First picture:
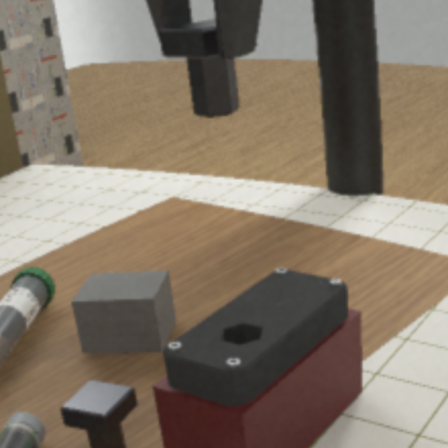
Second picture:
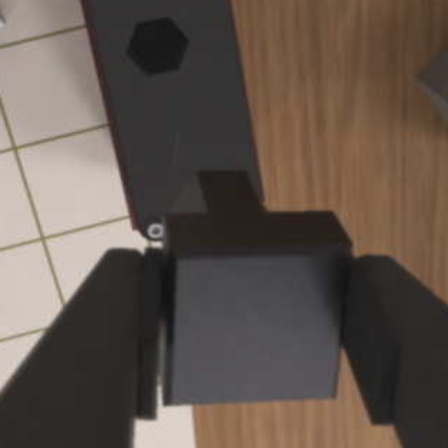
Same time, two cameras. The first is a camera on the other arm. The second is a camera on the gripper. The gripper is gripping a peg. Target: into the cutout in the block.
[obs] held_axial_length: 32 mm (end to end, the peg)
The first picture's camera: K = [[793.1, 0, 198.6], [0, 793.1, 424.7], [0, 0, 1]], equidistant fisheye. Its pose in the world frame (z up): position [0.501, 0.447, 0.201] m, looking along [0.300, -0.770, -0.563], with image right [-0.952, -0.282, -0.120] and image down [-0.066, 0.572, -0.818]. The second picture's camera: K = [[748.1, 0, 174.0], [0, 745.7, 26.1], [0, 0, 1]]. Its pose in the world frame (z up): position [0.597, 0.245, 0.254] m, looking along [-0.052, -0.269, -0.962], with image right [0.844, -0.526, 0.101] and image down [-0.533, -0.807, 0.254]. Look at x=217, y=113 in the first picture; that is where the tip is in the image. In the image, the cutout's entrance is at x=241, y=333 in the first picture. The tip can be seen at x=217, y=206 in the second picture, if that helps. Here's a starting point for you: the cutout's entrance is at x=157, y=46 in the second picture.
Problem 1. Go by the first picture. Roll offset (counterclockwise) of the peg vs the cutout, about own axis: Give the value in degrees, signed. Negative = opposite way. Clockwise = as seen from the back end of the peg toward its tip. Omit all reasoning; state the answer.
-13

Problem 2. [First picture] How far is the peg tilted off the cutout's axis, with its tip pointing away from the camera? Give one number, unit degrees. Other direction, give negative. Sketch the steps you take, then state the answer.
If it were straight, the peg would be seen about 78° from end-on
It's seen about 78° from end-on
Its back end leans 78 - 78 = 0°
Answer: 0

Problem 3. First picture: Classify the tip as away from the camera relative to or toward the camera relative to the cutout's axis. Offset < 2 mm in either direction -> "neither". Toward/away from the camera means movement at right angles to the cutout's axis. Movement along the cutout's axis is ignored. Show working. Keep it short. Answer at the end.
The first picture: tip at x=217, y=113, cutout at x=241, y=333
The second picture: tip at x=217, y=206, cutout at x=157, y=46
Let g be the gap along the axis, d the offset away from the first picture's camera, and s the offset to the right in the first picture
s ≈ 0.1 mm
In the first picture it looks 77.5 mm out along the axis: 0.88 g + 0.47 d = 77.5
In the second picture it looks 28.4 mm out along the axis: 0.29 g + 0.8 d + 0.53 s = 28.4
Solving: g = 85.7 mm, d = 4.4 mm
Answer: away
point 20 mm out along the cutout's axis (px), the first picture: x=236, y=286
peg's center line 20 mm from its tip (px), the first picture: x=210, y=57
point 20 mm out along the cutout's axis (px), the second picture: x=163, y=68
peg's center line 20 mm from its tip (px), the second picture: x=240, y=276
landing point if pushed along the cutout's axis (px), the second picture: x=169, y=56
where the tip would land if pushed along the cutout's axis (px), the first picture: x=241, y=328
